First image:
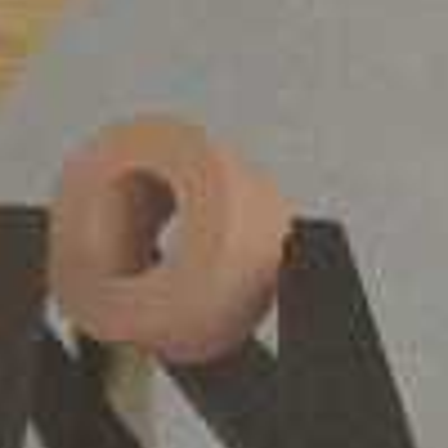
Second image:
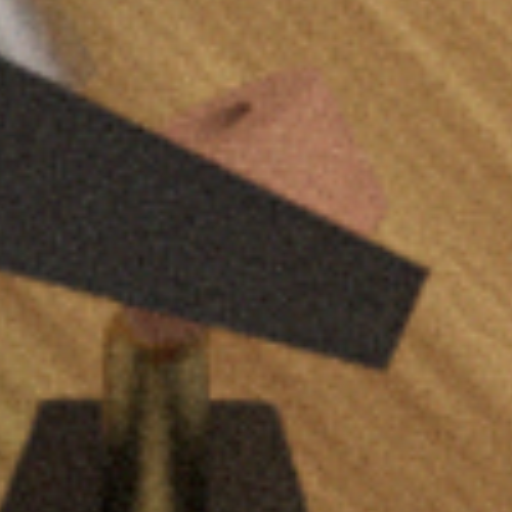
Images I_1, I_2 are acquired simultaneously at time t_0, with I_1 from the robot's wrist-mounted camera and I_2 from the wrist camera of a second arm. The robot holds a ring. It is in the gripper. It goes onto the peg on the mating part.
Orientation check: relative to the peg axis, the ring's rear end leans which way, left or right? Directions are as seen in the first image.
left

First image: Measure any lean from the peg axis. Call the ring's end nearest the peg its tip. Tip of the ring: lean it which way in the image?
Left

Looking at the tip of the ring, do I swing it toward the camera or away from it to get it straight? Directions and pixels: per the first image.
Toward

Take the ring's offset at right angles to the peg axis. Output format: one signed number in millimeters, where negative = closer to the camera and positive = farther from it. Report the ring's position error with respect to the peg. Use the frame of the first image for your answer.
2
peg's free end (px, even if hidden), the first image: [110, 299]
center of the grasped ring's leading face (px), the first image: [197, 253]
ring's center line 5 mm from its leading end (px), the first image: [164, 238]
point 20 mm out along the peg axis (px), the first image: [105, 212]
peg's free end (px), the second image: [156, 324]
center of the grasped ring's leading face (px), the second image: [262, 268]
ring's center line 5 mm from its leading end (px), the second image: [226, 202]
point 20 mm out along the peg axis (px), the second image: [156, 65]
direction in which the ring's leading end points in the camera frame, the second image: [0.47, 0.87, 0.13]
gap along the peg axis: 7 mm
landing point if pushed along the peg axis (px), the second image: [260, 352]
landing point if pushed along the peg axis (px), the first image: [196, 281]

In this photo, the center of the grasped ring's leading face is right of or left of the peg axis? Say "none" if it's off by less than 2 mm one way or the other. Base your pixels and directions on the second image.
right
